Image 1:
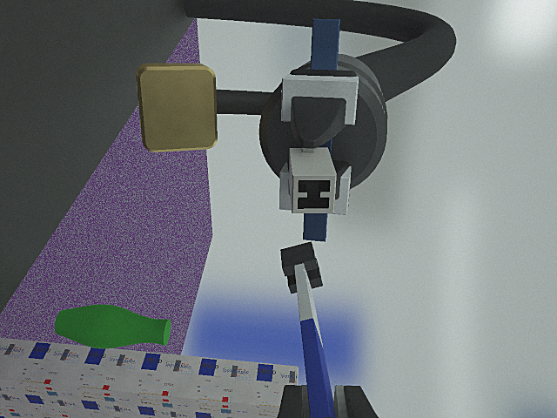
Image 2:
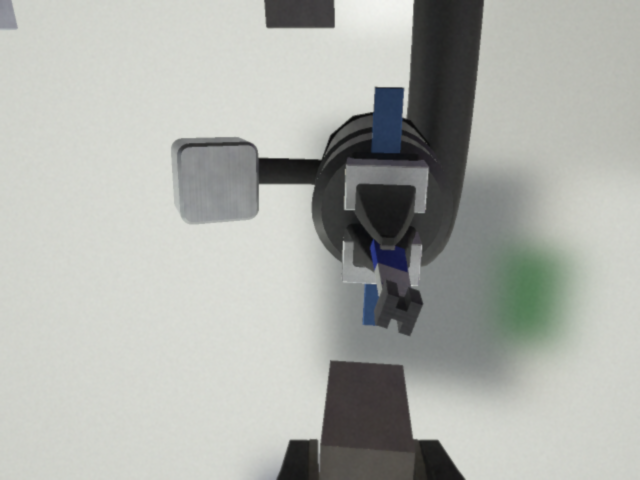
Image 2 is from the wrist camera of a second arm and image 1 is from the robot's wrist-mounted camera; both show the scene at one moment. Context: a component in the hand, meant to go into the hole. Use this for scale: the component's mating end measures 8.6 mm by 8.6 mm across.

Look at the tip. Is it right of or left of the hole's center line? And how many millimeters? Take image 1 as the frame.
7 mm left

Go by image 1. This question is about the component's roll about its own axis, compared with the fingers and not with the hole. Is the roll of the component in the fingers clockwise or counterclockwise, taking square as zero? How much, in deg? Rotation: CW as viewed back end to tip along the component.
16° counterclockwise

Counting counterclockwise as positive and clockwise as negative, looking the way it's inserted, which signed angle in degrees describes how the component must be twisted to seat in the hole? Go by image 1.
-16°

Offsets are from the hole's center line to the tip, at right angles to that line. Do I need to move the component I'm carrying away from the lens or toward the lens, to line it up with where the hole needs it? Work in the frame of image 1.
I need to move it toward the lens.

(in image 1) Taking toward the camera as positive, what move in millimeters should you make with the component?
7 mm

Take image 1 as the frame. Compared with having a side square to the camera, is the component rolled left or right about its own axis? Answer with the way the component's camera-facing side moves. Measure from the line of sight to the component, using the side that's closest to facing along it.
left
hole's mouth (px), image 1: [313, 194]
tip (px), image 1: [299, 257]
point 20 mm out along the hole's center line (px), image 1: [320, 226]
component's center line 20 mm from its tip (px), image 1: [307, 305]
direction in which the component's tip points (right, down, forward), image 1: [-0.03, -0.45, 0.89]
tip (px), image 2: [399, 315]
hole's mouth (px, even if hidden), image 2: [364, 392]
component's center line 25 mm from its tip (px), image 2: [392, 278]
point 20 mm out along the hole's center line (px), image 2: [364, 342]
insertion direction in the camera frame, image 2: [-0.10, 0.29, -0.95]
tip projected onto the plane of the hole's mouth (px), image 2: [407, 370]
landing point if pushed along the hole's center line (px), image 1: [295, 216]
